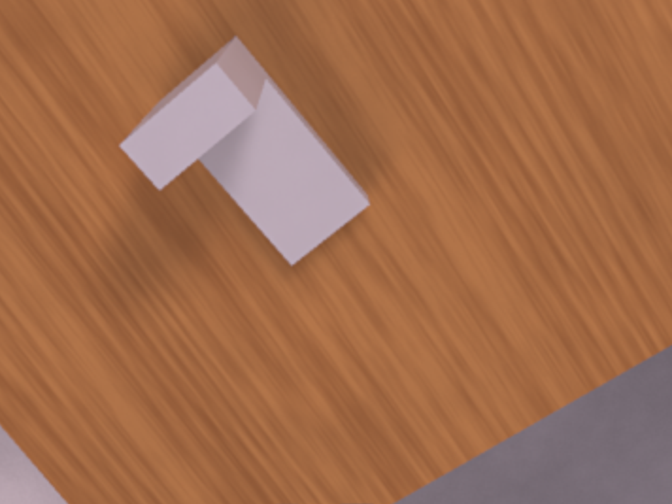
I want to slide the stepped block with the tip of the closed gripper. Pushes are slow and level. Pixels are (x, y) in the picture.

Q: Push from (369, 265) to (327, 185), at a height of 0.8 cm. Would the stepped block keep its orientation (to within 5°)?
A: No
